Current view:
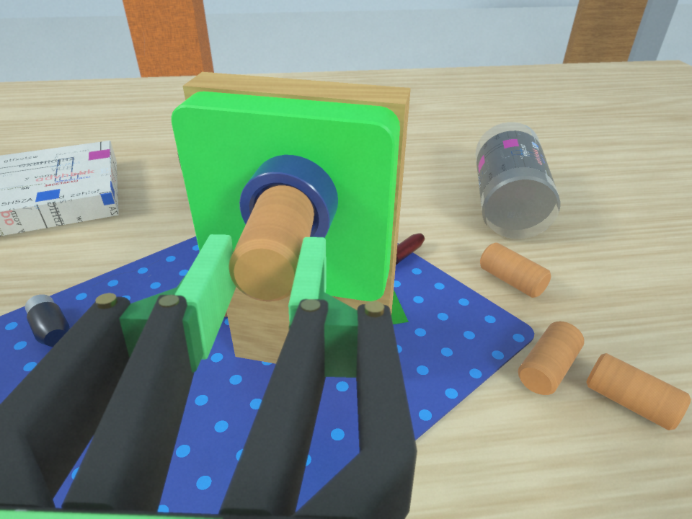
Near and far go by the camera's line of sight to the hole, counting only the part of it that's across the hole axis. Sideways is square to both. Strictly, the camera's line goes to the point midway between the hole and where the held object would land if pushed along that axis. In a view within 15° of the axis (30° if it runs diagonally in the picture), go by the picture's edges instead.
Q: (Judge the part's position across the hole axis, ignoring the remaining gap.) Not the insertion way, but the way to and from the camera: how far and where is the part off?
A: 3.6 mm too close to the camera
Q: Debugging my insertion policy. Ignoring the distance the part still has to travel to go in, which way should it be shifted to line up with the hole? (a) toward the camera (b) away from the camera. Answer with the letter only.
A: b
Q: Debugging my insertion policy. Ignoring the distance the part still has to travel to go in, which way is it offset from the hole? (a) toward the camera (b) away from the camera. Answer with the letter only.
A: a
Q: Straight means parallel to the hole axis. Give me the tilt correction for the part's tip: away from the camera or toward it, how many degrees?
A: Toward the camera, 11.9°
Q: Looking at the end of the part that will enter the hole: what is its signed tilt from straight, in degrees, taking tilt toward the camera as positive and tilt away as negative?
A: -11.9°
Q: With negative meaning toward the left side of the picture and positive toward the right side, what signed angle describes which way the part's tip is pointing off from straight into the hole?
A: -5.1°
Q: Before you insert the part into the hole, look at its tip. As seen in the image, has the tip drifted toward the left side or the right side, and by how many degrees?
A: The left side, 5.1 degrees
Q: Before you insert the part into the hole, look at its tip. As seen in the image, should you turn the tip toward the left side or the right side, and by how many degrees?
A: The right side, 5.1 degrees
